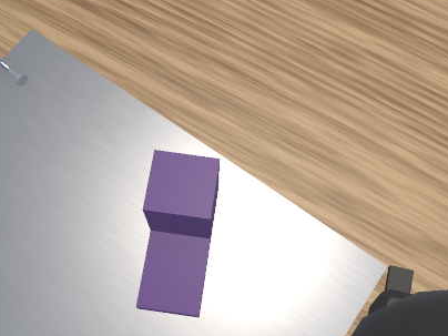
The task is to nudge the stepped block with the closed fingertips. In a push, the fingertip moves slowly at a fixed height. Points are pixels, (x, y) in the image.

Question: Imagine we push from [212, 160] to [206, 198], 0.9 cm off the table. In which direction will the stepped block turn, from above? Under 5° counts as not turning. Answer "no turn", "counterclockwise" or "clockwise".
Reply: clockwise
